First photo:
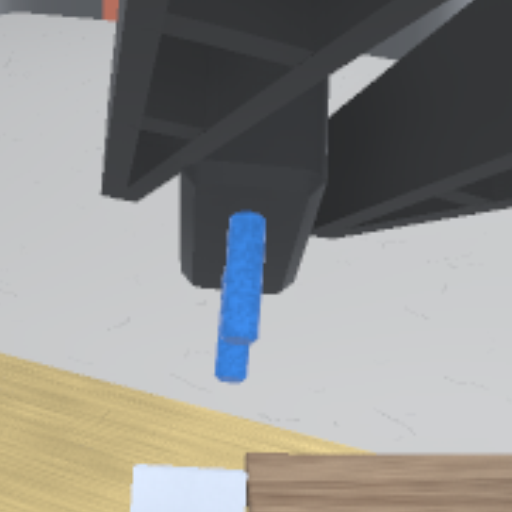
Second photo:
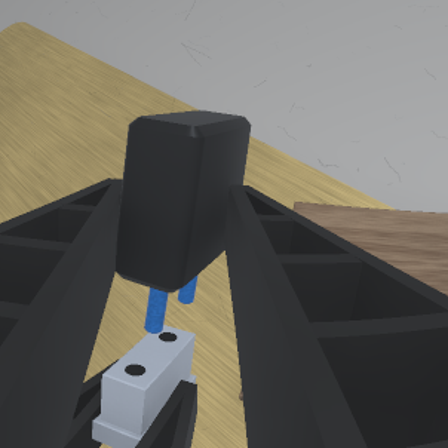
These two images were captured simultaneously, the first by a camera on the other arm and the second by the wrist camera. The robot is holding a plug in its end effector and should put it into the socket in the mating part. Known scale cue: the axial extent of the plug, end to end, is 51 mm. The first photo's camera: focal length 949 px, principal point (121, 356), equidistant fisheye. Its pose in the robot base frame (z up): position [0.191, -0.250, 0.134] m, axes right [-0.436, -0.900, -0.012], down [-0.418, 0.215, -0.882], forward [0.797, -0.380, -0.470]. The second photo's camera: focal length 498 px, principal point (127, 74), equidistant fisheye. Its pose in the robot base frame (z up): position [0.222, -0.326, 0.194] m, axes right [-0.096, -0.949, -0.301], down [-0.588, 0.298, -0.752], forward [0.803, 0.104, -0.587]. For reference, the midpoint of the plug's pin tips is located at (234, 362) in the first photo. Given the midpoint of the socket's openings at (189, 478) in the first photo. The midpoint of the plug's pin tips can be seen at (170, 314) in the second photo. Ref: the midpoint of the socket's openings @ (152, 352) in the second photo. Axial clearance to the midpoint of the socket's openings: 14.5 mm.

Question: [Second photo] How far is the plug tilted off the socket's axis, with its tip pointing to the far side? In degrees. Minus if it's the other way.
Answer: -1
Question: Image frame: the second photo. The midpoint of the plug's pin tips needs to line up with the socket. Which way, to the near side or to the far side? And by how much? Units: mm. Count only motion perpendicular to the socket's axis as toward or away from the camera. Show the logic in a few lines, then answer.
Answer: The second photo: tip at (170, 314), socket at (152, 352)
The first photo: tip at (234, 362), socket at (189, 478)
Let g be the gap along the axis, d the offset away from the second photo's camera, and s the offset to the right in the second photo
s ≈ 3.7 mm
In the second photo it looks 10.1 mm out along the axis: 0.82 g + 0.57 d - 0.01 s = 10.1
In the first photo it looks 14.5 mm out along the axis: 1.0 g - 0.08 d - 0.03 s = 14.5
Solving: g = 14.4 mm, d = -2.9 mm
Answer: Far side, 2.9 mm
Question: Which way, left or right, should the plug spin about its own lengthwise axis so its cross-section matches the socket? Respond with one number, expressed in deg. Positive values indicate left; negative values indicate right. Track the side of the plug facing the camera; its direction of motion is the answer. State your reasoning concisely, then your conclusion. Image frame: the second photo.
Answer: Across its tip, its midline runs from (162, 312) to (177, 317)
Matched to the socket, that would run from (162, 312) to (177, 317)
So it's rolled about 0°
Answer: 0
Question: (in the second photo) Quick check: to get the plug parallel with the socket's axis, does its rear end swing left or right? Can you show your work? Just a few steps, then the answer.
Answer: Tip at (170, 314)
50 mm back along its center line: (197, 119)
If it were straight, that would be at (185, 118)
The difference has a component of 12.3 px right
At about 4.4 px/mm, that's 12.3 / 4.4 = 2.8 mm
Its rear end leans asin(2.8 / 50) = 3° that way, so its tip points left
Answer: Left
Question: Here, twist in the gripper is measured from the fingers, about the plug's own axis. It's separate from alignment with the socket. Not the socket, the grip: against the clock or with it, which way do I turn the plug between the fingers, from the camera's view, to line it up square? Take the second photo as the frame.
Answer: against
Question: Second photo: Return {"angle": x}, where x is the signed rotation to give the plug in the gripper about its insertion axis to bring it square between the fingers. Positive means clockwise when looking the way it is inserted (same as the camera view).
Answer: {"angle": -23}
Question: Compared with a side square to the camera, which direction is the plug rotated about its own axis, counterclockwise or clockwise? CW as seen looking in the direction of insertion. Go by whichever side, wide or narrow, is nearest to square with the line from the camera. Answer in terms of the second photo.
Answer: Clockwise
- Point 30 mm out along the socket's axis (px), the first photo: (201, 243)
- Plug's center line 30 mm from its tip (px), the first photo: (250, 143)
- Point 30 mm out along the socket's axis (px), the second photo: (160, 253)
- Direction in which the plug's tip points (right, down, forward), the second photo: [-0.11, 0.99, 0.03]
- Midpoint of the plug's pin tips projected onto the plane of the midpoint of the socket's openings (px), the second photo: (165, 360)
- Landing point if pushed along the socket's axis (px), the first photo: (228, 479)
